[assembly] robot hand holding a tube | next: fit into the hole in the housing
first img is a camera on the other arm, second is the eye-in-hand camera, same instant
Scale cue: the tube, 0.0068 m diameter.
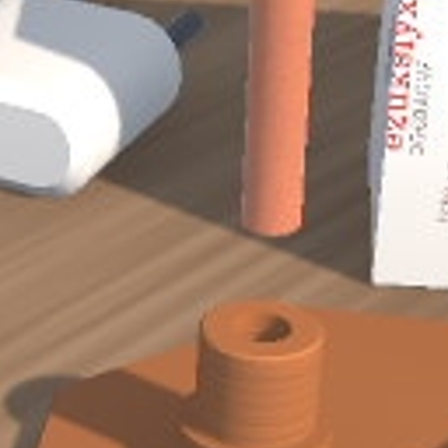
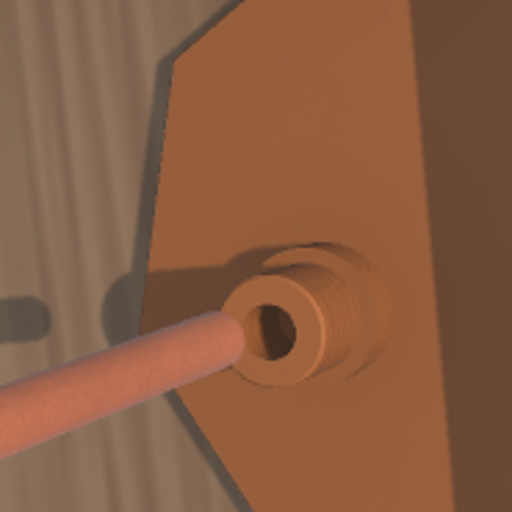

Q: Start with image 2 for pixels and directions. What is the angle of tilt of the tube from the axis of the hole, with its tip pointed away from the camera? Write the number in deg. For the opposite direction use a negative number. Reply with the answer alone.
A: -1
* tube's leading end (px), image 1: (270, 221)
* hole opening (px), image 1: (261, 327)
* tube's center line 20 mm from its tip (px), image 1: (279, 56)
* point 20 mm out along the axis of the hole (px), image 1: (273, 168)
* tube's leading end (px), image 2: (218, 339)
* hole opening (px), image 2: (269, 332)
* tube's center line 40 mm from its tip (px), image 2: (36, 408)
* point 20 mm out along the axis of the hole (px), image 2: (196, 360)
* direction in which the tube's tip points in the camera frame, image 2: [0.60, -0.17, 0.78]
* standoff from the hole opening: 12.7 mm
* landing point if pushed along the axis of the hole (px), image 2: (263, 322)
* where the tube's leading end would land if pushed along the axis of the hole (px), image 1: (263, 321)
